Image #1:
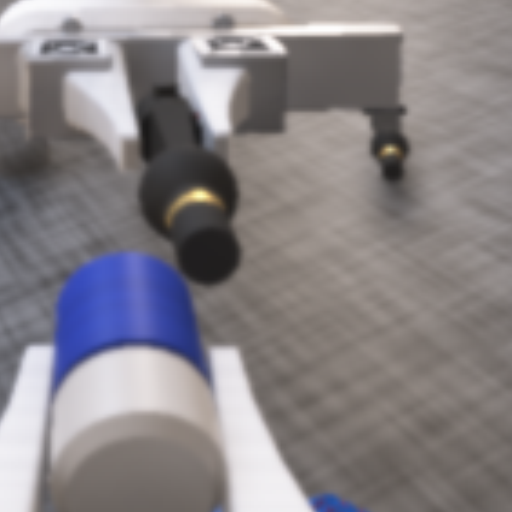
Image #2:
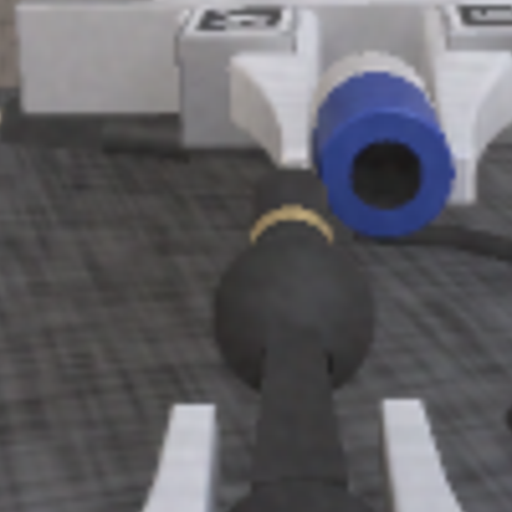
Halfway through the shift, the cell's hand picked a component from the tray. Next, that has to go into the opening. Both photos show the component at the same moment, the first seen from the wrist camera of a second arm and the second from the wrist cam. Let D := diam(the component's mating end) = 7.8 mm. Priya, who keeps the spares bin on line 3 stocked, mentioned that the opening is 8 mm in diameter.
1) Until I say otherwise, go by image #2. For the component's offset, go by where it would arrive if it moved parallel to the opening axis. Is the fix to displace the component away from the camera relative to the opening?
Yes

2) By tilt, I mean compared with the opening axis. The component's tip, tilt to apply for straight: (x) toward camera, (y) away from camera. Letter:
y

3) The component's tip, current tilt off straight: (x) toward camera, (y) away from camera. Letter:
x
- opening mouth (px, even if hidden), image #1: (124, 309)
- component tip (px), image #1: (209, 257)
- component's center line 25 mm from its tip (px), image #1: (183, 180)
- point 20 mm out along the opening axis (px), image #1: (116, 212)
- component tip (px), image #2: (290, 197)
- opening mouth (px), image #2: (386, 175)
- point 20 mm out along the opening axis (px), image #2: (406, 256)
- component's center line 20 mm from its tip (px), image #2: (294, 319)
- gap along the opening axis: 8 mm
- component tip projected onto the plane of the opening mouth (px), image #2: (289, 169)
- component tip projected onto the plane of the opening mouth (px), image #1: (220, 298)

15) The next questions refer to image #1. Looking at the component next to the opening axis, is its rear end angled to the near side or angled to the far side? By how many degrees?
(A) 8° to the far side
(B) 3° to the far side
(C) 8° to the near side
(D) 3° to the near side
A

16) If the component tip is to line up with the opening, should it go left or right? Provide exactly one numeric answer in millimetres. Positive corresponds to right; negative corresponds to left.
-11
